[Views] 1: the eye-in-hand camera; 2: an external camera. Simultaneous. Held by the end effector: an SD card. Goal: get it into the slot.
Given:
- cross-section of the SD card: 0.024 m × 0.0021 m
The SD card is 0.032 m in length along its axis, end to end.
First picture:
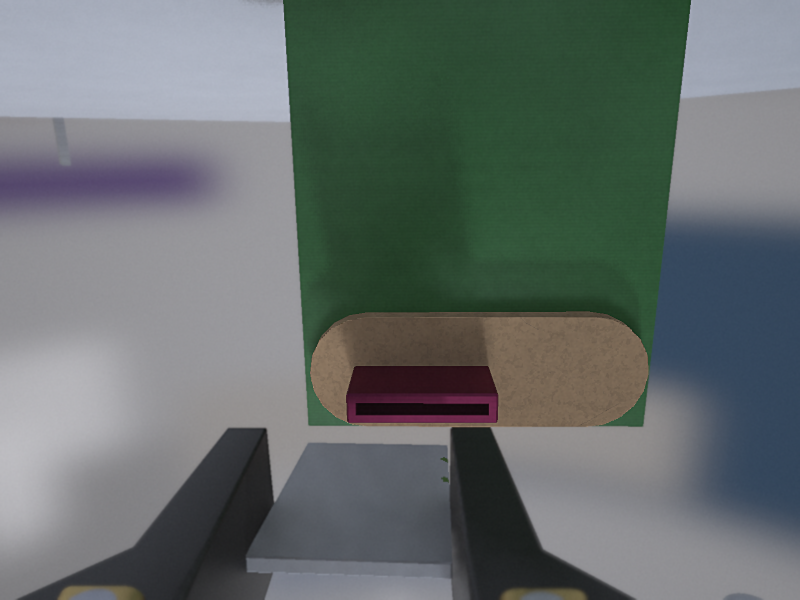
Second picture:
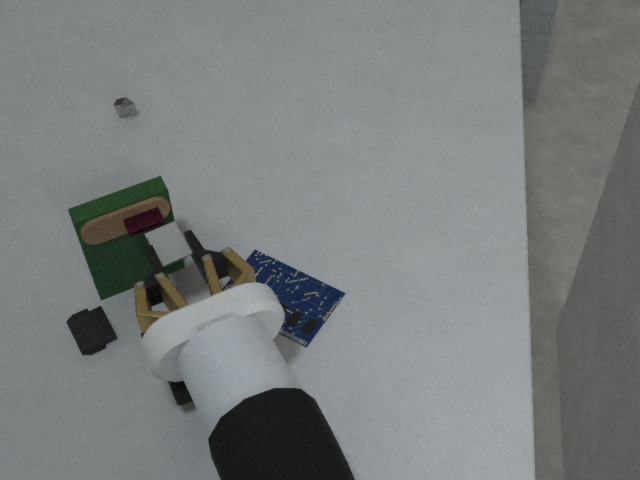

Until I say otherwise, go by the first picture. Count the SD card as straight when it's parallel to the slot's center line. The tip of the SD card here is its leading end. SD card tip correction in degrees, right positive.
-2.7
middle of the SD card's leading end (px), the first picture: [377, 448]
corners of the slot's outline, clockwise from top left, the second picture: [131, 233], [162, 221], [163, 223], [132, 235]
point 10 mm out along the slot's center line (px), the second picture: [151, 237]
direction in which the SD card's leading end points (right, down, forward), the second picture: [-0.48, -0.73, 0.48]
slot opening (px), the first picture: [422, 409]
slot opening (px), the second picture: [147, 228]

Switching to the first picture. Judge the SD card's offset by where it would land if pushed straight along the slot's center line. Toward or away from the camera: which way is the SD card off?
Away from the camera

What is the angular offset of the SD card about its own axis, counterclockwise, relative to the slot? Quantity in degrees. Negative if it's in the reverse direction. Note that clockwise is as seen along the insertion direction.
0.3
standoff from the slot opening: 7 mm
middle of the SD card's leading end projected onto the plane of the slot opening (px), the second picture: [156, 221]
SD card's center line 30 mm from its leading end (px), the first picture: [350, 557]
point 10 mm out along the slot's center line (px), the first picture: [422, 436]
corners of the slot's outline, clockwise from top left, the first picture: [355, 403], [489, 403], [488, 415], [355, 415]
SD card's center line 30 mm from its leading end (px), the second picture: [176, 258]
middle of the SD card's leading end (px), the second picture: [159, 228]
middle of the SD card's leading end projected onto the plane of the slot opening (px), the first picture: [380, 428]

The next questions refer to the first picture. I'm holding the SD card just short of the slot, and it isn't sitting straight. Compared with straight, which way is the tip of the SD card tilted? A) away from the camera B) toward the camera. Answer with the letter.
A
